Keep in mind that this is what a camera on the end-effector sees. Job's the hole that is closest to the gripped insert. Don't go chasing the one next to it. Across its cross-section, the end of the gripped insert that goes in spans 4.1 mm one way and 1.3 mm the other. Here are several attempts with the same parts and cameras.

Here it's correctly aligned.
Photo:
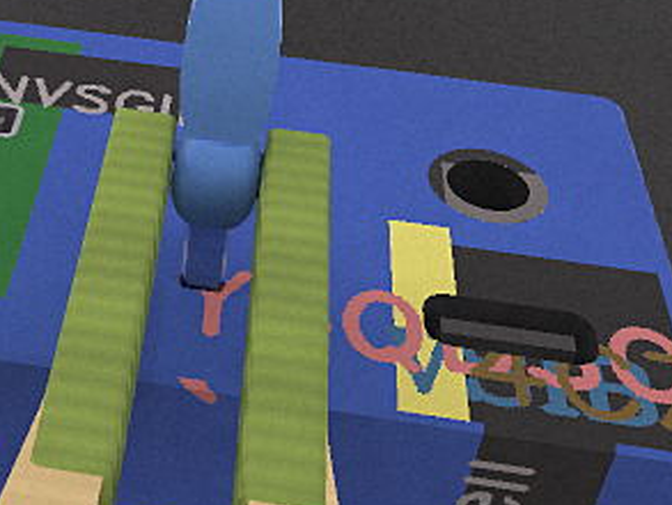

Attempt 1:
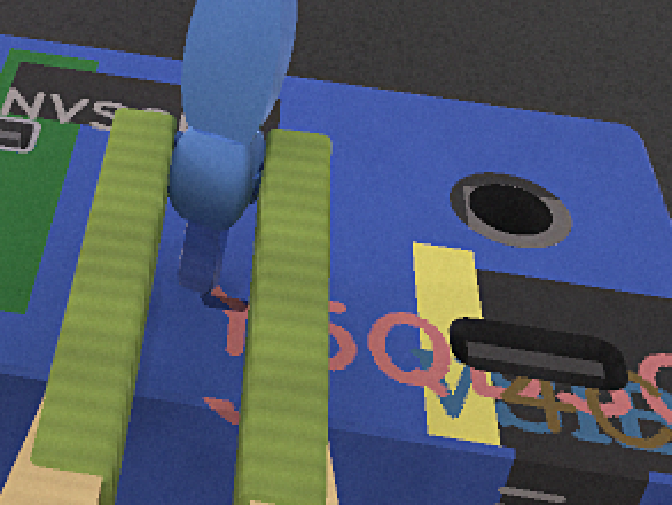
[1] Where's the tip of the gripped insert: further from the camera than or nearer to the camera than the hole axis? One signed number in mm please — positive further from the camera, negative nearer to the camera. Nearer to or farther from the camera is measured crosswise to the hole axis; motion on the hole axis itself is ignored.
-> 1.3
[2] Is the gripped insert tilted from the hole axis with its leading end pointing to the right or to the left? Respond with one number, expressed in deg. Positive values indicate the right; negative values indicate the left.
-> -1
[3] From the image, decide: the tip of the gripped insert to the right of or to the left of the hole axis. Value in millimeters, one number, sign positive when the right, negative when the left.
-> -3.0
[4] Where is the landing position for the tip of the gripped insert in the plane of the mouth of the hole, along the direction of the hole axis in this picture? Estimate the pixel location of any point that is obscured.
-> (194, 288)
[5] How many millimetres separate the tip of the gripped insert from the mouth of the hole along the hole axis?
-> 0.2 mm

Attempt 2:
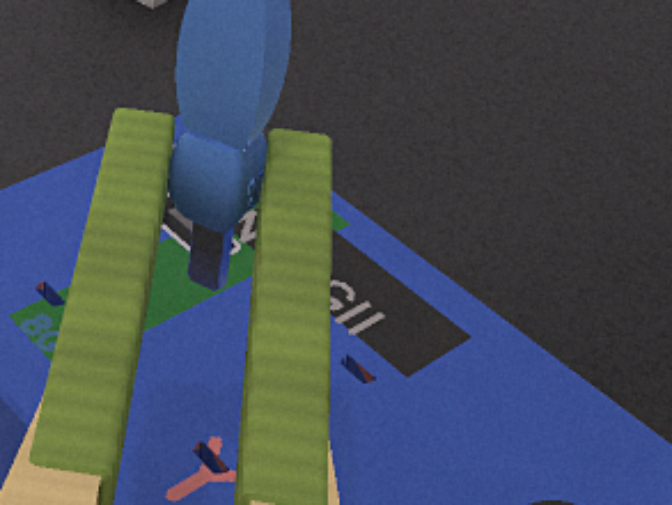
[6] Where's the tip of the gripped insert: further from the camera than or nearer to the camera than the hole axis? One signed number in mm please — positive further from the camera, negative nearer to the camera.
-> 2.4
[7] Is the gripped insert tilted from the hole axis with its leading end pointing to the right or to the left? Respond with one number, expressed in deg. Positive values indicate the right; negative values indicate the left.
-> 0
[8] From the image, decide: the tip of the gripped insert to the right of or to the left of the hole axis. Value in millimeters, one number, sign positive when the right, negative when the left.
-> -2.8
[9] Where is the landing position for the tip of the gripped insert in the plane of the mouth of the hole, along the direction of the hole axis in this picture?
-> (185, 436)
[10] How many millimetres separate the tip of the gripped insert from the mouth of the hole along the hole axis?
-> 22.2 mm

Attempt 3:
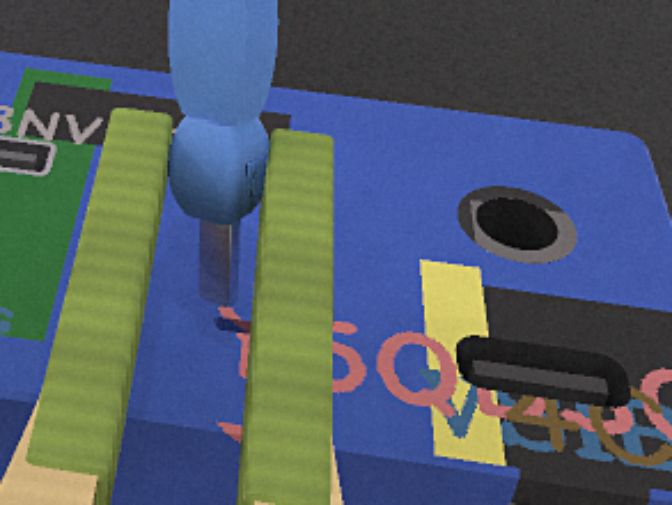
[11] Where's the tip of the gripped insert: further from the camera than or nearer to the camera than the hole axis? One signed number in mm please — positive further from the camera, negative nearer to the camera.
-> -3.2
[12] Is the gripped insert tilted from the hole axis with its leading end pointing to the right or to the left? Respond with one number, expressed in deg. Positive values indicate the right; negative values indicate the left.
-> 6
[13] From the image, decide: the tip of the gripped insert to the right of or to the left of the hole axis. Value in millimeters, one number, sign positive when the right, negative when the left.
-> -2.3
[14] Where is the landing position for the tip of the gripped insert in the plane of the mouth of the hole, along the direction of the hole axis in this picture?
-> (210, 345)
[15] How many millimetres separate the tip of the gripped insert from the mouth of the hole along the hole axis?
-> 5.7 mm

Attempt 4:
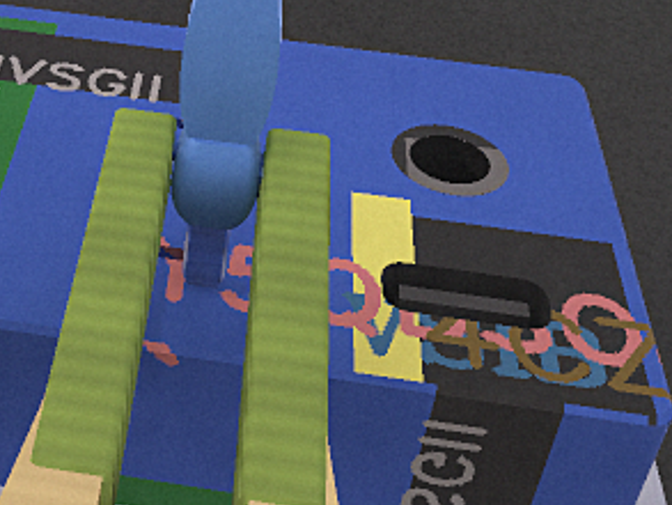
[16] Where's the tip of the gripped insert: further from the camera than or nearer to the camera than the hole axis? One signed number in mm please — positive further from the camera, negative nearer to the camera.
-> -3.9
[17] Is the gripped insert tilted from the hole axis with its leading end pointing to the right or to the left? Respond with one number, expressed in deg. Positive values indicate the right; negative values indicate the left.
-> 0
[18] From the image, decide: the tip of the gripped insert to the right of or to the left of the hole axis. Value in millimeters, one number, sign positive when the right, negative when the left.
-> 3.8
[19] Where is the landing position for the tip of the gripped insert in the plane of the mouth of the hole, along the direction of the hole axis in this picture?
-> (201, 283)
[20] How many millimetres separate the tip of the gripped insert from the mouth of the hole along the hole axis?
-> 0.1 mm

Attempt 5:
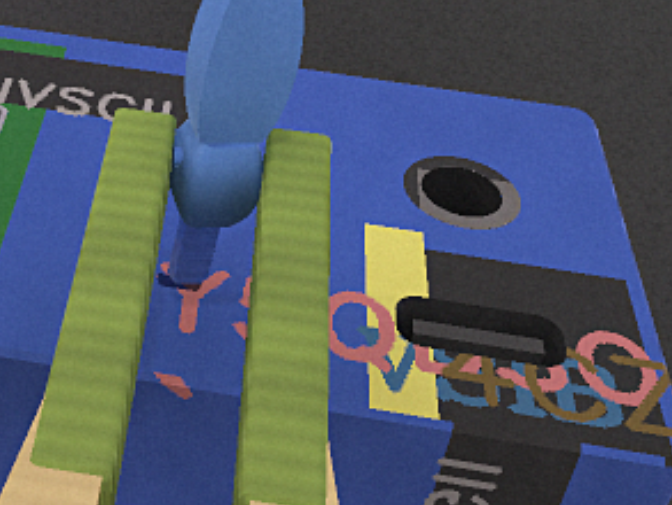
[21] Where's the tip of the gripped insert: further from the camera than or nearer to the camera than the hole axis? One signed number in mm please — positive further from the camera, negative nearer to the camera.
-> -1.3
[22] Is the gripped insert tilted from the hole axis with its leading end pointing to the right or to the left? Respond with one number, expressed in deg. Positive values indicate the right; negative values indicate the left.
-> -4
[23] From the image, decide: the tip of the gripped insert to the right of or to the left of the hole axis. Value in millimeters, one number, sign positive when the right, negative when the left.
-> 0.8
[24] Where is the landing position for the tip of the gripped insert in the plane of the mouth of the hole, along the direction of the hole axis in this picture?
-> (185, 292)
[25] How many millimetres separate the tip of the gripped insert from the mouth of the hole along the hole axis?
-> 1.7 mm
